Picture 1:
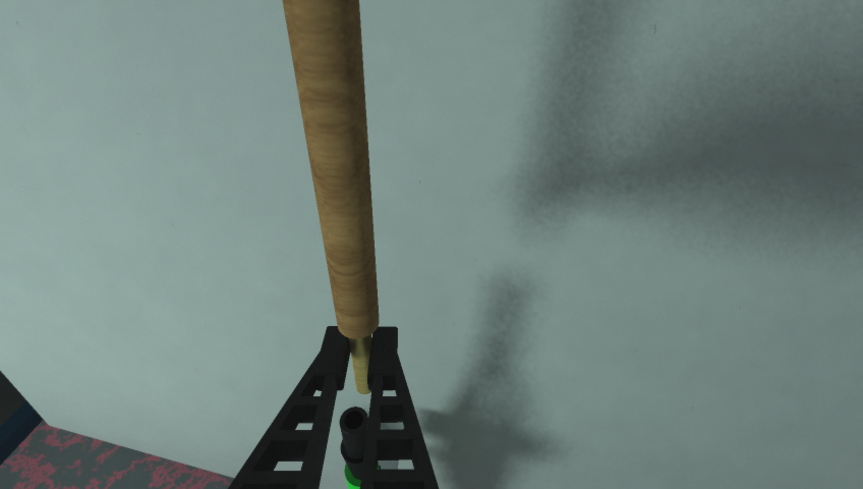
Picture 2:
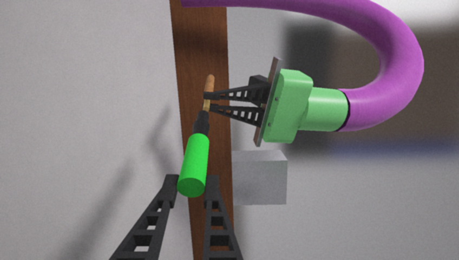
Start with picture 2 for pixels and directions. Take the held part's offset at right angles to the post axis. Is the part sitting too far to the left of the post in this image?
Yes
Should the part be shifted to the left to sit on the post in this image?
No
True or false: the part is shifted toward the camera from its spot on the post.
True
